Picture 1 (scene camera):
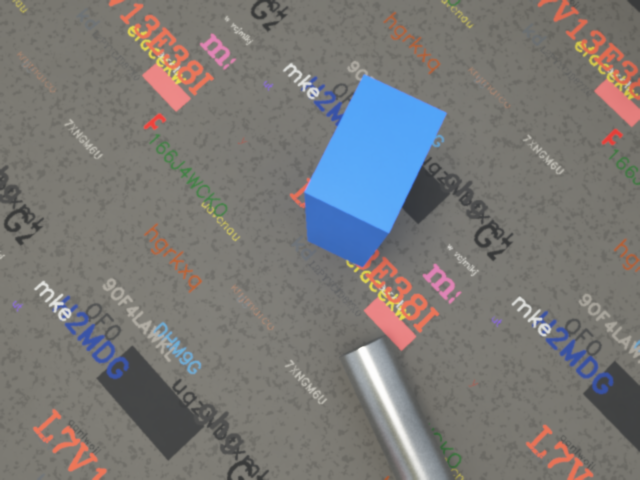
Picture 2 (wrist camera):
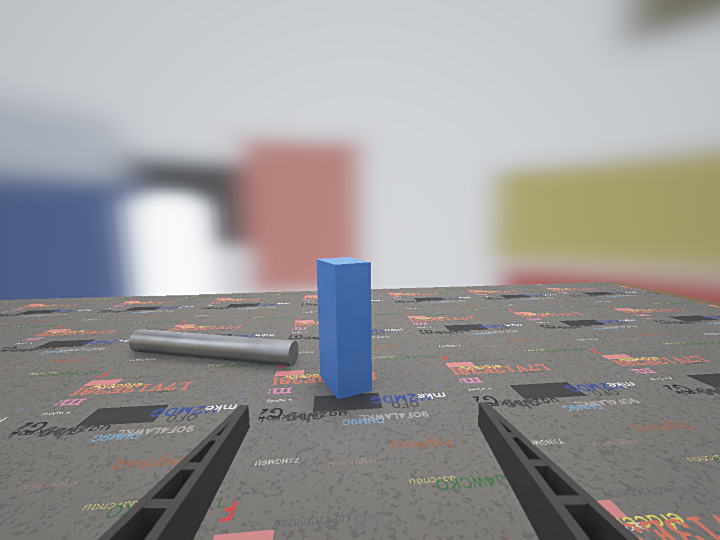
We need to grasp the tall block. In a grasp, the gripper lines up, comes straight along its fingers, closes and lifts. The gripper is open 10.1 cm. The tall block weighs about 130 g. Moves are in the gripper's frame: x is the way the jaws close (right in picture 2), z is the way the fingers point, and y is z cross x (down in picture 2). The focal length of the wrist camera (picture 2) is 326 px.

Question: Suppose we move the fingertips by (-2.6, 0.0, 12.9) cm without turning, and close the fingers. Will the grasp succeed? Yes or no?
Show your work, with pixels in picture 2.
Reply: Open fingertips: (270, 325) and (391, 324)
Their height above the table: 5.4 cm
Way in: clear.
The fingers overlap it by 2.2 cm from their tips.
Width at the pads: 3.3 cm
Once gripped, the pads press on it about 5° from head-on.
Weight: about 130 g
Center of mass: (343, 323)
The pads can hold that.
Answer: Yes
